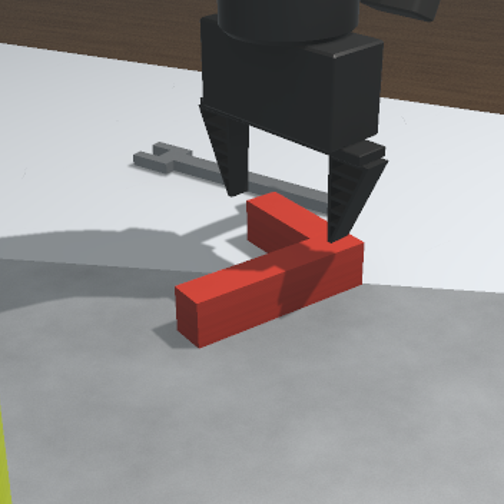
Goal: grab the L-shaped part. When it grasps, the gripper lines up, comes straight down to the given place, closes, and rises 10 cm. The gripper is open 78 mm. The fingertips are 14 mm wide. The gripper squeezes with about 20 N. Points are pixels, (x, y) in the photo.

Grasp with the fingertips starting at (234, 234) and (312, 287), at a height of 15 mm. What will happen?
It's held firmly, and lifts cleanly.
